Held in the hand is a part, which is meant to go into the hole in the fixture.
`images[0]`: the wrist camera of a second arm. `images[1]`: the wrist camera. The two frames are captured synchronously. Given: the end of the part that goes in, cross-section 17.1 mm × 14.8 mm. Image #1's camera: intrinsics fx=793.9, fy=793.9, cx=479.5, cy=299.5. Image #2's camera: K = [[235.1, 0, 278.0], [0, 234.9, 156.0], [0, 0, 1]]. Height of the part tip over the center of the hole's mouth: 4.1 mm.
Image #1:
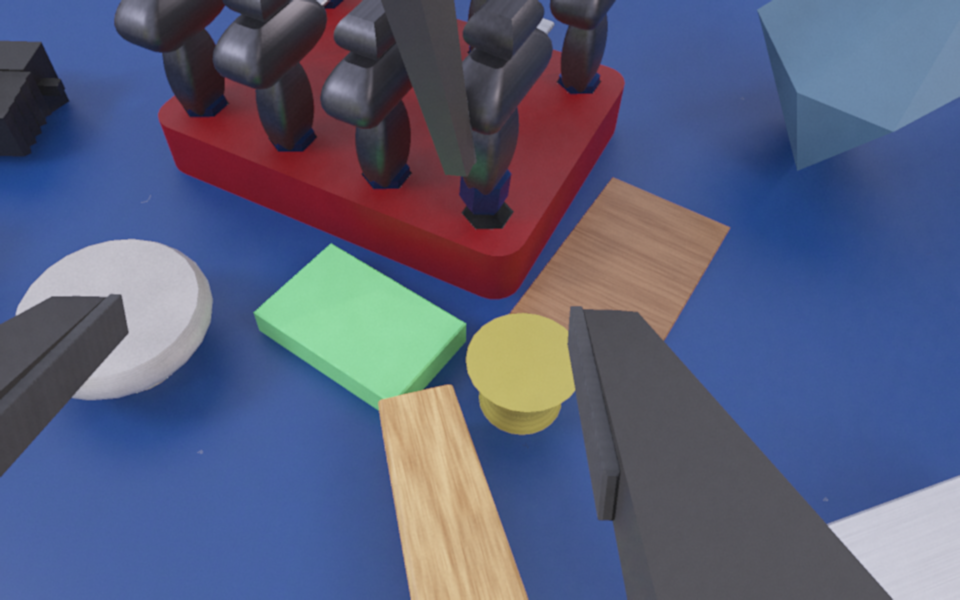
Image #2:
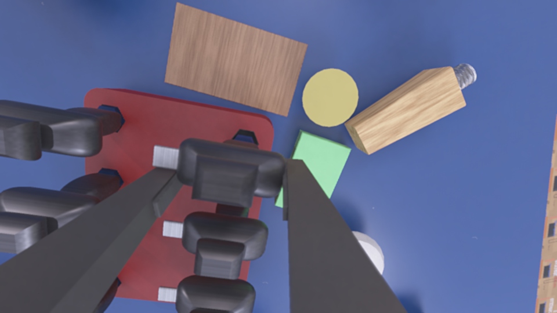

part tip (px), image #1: [482, 201]
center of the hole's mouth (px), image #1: [487, 212]
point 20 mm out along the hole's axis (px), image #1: [489, 170]
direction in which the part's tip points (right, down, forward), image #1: [-0.08, 0.59, 0.80]
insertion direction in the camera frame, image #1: [-0.03, 0.61, 0.79]
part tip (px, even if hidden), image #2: [243, 146]
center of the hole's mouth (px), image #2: [244, 142]
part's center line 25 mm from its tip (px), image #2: [239, 154]
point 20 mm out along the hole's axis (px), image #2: [241, 149]
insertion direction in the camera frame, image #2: [-0.05, -0.26, 0.96]
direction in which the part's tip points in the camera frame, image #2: [-0.06, -0.21, 0.98]
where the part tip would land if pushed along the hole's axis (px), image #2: [244, 145]
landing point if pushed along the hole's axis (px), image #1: [482, 210]

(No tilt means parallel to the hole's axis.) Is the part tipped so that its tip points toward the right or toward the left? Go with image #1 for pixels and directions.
Its tip points toward the left.

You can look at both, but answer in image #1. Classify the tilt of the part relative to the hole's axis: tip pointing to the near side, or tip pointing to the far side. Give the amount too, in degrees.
far side, 1°

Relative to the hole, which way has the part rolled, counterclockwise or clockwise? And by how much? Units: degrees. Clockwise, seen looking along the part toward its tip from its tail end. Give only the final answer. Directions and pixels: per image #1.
0°

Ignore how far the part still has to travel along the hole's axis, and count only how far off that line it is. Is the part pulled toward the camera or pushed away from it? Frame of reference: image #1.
pushed

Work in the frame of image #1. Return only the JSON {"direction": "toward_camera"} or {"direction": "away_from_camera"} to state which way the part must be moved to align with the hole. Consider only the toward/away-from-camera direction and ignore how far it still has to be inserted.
{"direction": "toward_camera"}

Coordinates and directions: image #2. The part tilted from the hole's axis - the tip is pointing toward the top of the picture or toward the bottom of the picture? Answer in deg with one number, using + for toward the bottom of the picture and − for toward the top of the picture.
3
